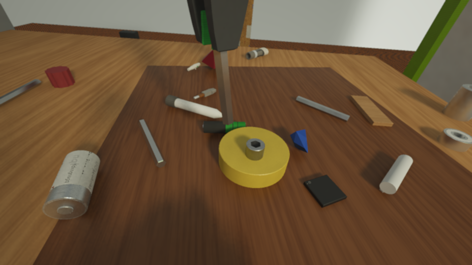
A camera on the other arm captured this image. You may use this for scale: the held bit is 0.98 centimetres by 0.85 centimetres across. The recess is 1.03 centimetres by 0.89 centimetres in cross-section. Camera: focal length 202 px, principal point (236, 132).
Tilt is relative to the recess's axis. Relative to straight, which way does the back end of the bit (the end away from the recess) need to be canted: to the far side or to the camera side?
Far side

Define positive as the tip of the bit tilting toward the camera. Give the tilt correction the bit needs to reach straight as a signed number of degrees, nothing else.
4

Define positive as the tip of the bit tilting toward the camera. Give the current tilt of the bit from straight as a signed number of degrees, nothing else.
-4

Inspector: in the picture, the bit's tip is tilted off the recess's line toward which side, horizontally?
Right

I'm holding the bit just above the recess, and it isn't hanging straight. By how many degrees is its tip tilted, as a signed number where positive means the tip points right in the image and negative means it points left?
7°

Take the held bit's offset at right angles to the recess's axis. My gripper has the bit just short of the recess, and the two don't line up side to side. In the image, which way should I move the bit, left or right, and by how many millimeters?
Right, 25.9 mm

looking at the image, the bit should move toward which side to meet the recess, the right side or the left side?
the right side

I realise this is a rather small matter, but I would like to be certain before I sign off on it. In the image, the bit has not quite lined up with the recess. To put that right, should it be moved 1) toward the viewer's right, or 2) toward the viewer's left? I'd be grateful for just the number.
1

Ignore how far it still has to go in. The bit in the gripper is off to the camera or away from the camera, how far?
To the camera, 6.7 mm.
